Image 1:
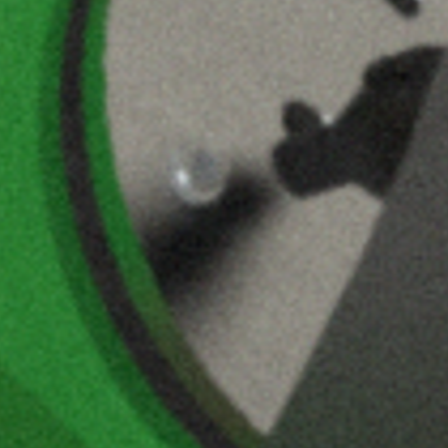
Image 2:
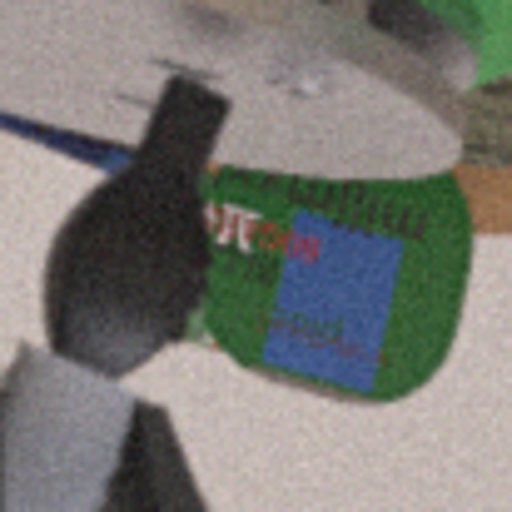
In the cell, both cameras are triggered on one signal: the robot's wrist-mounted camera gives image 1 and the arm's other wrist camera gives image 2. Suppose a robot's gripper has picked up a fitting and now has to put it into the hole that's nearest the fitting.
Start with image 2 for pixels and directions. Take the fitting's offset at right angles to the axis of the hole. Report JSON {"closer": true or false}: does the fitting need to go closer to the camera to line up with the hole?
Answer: {"closer": false}

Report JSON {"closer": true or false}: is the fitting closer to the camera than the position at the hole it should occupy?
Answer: {"closer": true}

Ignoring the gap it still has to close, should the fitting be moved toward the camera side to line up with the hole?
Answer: No

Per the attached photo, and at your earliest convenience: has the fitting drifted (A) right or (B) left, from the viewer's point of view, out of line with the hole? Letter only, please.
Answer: A

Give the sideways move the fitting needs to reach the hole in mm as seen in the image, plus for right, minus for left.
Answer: -1.7 mm

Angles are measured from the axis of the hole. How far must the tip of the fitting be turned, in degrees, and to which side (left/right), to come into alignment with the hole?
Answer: 8.4 degrees, left

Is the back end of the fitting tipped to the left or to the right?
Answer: left

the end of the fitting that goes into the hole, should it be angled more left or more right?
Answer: left
